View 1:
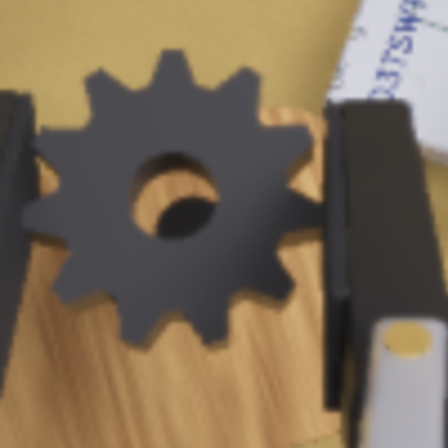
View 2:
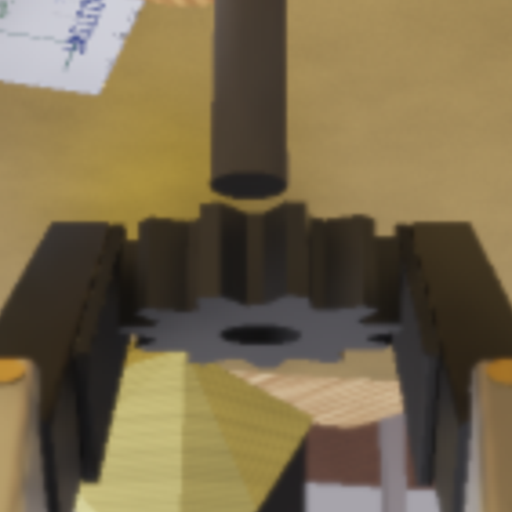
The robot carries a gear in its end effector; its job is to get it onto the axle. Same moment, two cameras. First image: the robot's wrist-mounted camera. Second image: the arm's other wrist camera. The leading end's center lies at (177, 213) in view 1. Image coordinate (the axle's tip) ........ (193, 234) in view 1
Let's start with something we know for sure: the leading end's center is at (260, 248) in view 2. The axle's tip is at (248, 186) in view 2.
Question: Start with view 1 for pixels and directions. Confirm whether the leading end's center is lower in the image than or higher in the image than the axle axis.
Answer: higher
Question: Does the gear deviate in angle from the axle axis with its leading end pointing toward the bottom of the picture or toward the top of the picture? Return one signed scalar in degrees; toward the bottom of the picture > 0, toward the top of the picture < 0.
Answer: 0
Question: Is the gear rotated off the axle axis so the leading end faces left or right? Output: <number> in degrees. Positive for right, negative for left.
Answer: 0
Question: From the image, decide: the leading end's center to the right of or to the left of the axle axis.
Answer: left
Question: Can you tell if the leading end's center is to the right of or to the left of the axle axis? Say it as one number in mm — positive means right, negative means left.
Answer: -1.5
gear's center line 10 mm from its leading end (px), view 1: (173, 197)
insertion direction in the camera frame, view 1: [0.02, 0.22, 0.97]
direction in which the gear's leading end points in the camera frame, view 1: [0.02, 0.22, 0.97]
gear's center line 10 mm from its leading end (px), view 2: (260, 326)
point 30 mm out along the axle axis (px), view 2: (246, 422)
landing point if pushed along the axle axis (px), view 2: (261, 189)
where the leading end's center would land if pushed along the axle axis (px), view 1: (181, 224)
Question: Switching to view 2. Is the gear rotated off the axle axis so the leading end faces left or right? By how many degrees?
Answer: 0 degrees
